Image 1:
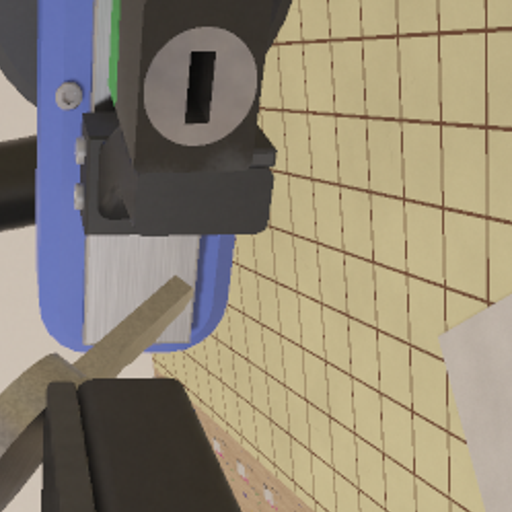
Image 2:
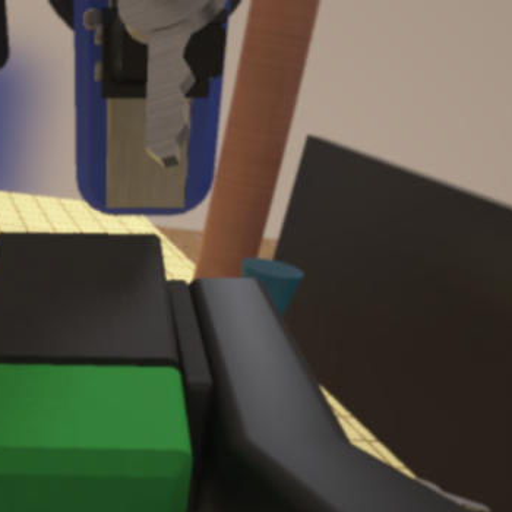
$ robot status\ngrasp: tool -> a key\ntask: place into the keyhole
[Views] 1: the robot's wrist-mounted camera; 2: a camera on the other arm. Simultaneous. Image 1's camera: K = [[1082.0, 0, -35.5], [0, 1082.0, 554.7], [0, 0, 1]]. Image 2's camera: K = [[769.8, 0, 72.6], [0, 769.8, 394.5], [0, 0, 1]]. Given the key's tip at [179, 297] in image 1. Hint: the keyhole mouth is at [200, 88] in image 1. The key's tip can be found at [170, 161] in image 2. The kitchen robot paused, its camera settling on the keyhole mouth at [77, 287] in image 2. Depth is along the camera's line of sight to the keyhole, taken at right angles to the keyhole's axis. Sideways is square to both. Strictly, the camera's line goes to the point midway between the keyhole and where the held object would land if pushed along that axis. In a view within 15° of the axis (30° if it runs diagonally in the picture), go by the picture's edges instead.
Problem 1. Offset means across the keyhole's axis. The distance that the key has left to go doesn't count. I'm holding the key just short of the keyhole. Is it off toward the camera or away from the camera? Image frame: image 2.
It's off toward the camera.
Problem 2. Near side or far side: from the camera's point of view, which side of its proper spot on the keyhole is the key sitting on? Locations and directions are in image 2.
Near side
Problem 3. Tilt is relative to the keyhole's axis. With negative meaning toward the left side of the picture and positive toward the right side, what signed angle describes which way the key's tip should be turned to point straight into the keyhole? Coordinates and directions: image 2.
+5°
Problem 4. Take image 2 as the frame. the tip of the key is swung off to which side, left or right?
left
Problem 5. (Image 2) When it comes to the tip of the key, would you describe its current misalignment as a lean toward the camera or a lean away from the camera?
Away
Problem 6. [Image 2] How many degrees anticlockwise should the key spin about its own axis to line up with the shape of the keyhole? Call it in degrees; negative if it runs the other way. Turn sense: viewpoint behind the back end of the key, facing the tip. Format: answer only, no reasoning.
25
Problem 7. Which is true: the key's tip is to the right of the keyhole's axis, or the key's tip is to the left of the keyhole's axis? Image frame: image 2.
right
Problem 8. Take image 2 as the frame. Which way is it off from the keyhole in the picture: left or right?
Right
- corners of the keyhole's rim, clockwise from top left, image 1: [190, 51], [216, 50], [208, 123], [184, 124]
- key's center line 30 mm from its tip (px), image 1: [31, 431]
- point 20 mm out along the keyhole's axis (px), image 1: [228, 137]
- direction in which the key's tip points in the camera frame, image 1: [0.56, -0.54, 0.63]
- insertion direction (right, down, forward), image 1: [0.02, -0.60, 0.80]
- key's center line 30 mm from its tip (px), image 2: [173, 11]
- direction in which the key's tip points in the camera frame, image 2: [-0.06, 0.93, -0.36]
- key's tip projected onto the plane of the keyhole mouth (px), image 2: [188, 249]
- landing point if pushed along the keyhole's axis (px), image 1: [147, 199]
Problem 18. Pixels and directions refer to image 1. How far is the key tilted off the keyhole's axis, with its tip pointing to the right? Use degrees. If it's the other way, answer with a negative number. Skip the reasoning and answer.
30
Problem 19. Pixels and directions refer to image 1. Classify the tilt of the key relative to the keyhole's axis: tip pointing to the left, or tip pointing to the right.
right
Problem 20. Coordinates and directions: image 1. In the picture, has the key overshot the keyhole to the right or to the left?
It has overshot to the left.
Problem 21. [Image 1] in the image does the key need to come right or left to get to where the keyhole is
right
